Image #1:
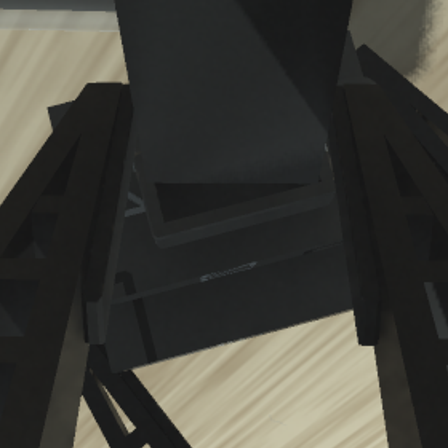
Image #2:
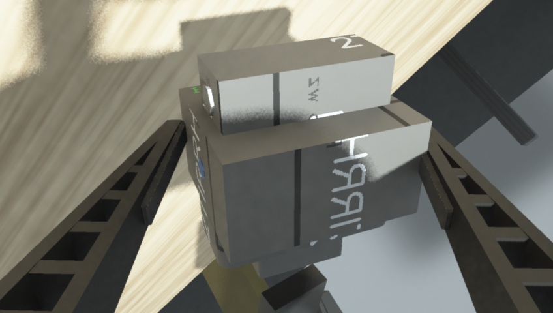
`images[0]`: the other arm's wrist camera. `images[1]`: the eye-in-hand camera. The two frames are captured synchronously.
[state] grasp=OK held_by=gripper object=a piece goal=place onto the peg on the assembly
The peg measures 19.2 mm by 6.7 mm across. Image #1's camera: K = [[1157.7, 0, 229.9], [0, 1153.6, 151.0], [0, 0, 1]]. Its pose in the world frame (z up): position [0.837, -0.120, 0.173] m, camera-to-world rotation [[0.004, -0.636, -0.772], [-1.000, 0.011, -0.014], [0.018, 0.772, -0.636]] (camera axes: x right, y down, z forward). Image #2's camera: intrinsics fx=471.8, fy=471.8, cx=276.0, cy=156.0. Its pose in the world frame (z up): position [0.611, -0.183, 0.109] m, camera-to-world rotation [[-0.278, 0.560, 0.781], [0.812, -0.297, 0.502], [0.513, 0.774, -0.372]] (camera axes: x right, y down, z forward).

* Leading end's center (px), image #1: (235, 172)
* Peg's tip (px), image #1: (232, 155)
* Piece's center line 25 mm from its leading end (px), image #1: (233, 200)
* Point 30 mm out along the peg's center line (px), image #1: (232, 241)
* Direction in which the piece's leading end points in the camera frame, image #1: [0.00, -0.18, -0.98]
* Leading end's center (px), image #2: (293, 254)
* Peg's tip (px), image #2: (294, 286)
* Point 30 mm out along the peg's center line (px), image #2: (312, 216)
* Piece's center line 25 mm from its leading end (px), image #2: (294, 177)
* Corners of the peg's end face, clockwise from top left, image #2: (260, 292), (312, 263), (327, 279), (275, 311)
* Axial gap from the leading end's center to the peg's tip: 12 mm
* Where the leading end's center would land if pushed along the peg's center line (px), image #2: (288, 279)
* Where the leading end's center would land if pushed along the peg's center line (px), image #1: (235, 133)
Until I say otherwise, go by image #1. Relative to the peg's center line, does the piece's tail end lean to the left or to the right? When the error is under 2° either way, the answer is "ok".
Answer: ok
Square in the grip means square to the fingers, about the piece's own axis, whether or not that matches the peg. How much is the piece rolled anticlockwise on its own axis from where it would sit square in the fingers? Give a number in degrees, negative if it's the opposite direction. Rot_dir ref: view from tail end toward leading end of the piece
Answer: 23.8
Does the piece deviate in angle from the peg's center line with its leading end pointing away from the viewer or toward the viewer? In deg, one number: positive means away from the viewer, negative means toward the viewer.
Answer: -12.8
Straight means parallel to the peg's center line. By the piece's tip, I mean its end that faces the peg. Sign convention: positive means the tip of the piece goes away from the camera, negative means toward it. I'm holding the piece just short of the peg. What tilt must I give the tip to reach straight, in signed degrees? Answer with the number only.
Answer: 12.8
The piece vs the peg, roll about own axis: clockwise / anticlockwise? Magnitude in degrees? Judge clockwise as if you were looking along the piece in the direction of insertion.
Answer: Clockwise, 15.3°
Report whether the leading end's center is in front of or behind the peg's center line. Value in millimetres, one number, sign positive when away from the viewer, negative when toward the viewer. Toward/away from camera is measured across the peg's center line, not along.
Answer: 3
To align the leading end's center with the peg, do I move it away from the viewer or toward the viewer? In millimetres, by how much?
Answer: Toward, 3 mm
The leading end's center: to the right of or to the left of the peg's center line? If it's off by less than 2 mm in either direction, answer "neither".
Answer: neither
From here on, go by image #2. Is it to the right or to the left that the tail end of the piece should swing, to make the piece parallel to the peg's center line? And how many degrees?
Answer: Right, 9.5°
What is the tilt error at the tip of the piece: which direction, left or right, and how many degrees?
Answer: Right, 9.5°
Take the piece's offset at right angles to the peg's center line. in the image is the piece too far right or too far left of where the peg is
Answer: too far left
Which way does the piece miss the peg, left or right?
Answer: left
